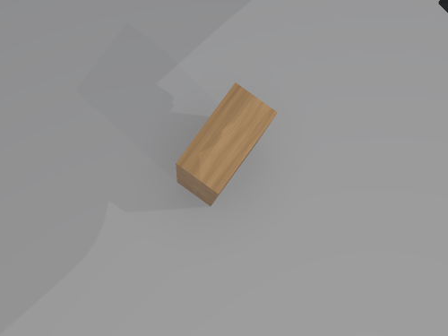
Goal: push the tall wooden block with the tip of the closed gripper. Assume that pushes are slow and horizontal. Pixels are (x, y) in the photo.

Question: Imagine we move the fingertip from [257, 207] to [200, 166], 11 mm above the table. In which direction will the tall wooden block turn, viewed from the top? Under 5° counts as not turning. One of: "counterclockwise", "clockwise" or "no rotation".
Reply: clockwise
